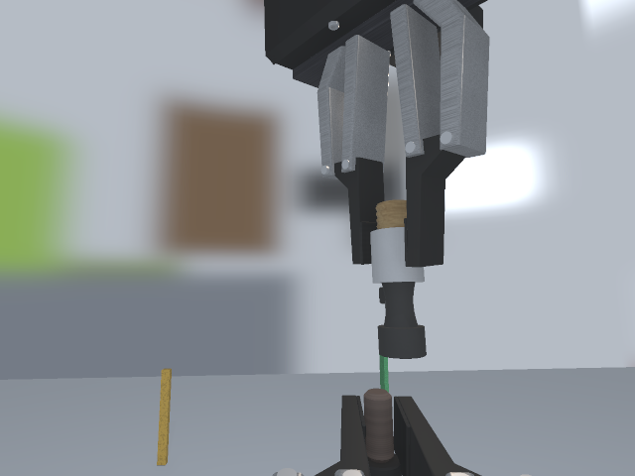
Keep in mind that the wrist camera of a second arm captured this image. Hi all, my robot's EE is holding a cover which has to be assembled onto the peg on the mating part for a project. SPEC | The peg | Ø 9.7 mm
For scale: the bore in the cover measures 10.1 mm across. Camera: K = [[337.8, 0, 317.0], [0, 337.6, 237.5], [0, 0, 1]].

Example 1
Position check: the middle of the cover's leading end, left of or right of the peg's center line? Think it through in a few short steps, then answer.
Leading end at [402, 354], peg at [377, 391]
Gap along the axis ≈ 6.9 mm
Pushed straight on, it lands at [403, 370]
Its miss has a component of 26.3 px right
Scale that way ≈ 2.61 px/mm
Offset = 26.3 / 2.61 = 10.1 mm
Final answer: Right

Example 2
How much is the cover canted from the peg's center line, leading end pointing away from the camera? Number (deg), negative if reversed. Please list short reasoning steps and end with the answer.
If it were straight, the cover would be seen about 79° from end-on
It's seen about 80° from end-on
Its back end leans 80 - 79 = 1° away from the camera, so its leading end points towards the camera
Final answer: -1

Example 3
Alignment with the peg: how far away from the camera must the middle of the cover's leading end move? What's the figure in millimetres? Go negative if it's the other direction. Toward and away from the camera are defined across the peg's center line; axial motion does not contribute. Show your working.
Leading end at [402, 354], peg at [377, 391]
Gap along the axis ≈ 6.9 mm
Pushed straight on, it lands at [403, 370]
Its miss has a component of 21.2 px away from the camera
Scale that way ≈ 0.69 px/mm
Offset = 21.2 / 0.69 = 30.7 mm
Final answer: -30.7

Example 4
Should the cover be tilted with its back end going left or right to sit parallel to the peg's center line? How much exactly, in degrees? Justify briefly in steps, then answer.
Leading end at [402, 354]
50 mm back along its center line: [395, 241]
If it were straight, that would be at [397, 241]
The difference has a component of 1.5 px left
At about 2.24 px/mm, that's 1.5 / 2.24 = 0.7 mm
Its back end leans asin(0.7 / 50) = 1° that way, so its leading end points right
Final answer: Right, 1°
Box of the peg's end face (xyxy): [367, 388, 387, 394]
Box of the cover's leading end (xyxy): [379, 350, 426, 359]
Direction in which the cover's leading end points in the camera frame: [0.02, 0.99, -0.16]
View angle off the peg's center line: 74°
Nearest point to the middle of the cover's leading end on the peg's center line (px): [376, 370]
